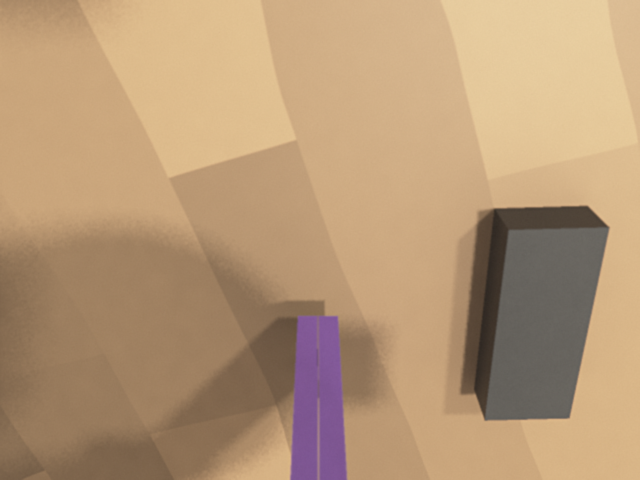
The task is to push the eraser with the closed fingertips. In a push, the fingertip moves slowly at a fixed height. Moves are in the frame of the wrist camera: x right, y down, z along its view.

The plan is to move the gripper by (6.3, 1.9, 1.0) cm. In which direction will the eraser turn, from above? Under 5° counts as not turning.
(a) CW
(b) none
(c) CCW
c
